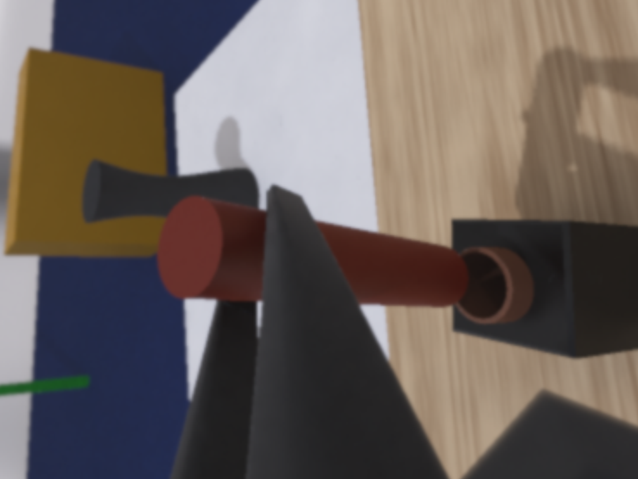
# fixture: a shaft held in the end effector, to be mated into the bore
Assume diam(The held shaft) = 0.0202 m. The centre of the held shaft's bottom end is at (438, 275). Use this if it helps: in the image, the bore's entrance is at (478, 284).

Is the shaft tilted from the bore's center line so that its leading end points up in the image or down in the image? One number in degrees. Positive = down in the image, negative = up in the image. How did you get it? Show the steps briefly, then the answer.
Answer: Leading end at (438, 275)
50 mm back along its center line: (351, 265)
If it were straight, that would be at (318, 277)
The difference has a component of 10.3 px up in the image
At about 3.72 px/mm, that's 10.3 / 3.72 = 2.8 mm
Its tail end leans asin(2.8 / 50) = 3° that way, so its leading end points down in the image
Answer: 3
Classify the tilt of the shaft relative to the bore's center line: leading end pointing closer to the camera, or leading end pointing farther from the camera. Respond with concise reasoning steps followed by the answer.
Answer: If it were straight, the shaft would be seen about 41° from end-on
It's seen about 27° from end-on
Its tail end leans 41 - 27 = 14° closer to the camera, so its leading end points farther from the camera
Answer: Farther
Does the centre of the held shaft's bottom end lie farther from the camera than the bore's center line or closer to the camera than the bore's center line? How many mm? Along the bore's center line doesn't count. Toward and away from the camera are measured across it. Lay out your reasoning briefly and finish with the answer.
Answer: Leading end at (438, 275), bore at (478, 284)
Gap along the axis ≈ 6.0 mm
Pushed straight in, it lands at (451, 275)
Its miss has a component of 26.2 px farther from the camera
Scale that way ≈ 2.5 px/mm
Offset = 26.2 / 2.5 = 10.5 mm
Answer: Farther, 10.5 mm
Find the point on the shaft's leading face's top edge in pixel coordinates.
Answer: (436, 245)
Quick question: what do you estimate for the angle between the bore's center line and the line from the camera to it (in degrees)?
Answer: 38 degrees
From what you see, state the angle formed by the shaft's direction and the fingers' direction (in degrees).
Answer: 57 degrees
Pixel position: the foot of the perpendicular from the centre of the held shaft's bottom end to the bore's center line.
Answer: (465, 285)
